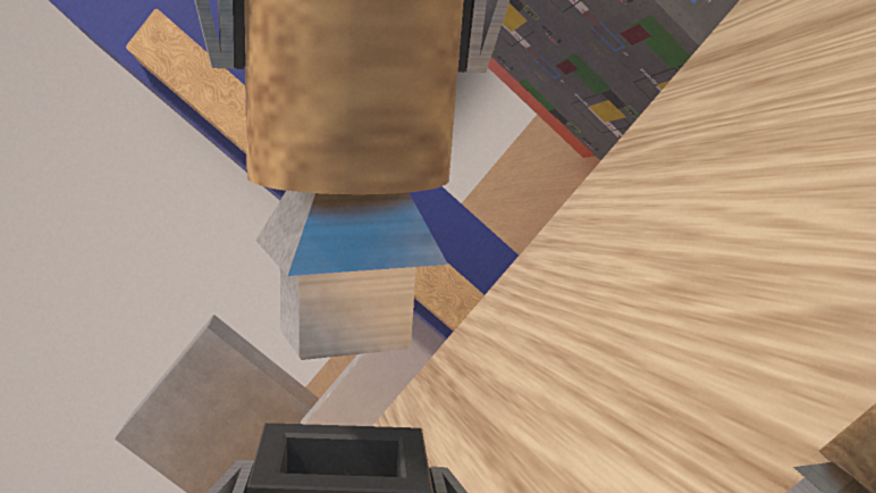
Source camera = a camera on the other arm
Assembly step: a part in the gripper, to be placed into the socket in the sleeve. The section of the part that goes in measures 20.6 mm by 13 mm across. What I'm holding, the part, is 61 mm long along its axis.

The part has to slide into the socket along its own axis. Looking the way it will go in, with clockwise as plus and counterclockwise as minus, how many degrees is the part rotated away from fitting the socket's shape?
-20°
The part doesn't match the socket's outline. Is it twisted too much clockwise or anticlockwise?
anticlockwise
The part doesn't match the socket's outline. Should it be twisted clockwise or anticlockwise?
clockwise
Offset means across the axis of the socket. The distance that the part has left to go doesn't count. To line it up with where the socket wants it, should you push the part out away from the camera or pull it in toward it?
Pull in
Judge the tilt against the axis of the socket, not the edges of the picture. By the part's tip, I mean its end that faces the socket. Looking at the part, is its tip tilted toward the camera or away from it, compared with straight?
away
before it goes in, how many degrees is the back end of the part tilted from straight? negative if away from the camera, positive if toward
+2°
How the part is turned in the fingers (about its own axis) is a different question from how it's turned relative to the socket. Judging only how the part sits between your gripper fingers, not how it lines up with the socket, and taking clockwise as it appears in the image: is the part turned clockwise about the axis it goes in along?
No
